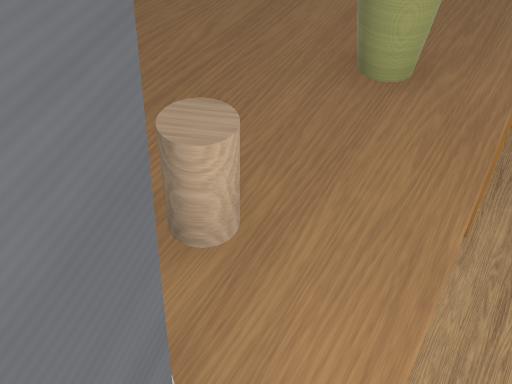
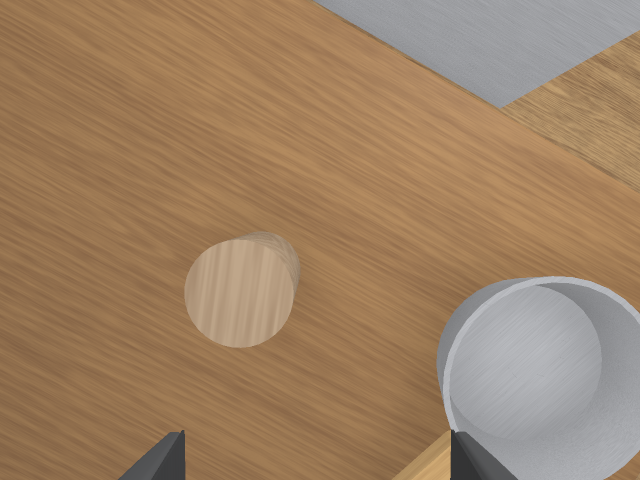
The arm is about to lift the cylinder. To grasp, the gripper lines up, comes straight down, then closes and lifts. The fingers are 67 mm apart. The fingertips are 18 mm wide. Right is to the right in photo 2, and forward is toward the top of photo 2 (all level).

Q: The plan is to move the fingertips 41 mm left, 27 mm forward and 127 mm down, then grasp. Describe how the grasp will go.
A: It's held firmly, and lifts cleanly.

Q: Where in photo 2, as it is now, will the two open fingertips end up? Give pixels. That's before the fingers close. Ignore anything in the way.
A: (175, 281) and (303, 281)

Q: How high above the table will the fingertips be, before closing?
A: 52 mm

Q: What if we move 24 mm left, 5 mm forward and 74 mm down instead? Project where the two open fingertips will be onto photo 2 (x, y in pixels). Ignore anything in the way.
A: (177, 354) and (339, 354)

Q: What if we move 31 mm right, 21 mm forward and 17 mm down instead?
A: (311, 361) and (544, 361)

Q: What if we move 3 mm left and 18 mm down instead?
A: (191, 430) and (421, 430)

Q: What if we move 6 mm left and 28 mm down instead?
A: (193, 415) and (407, 415)
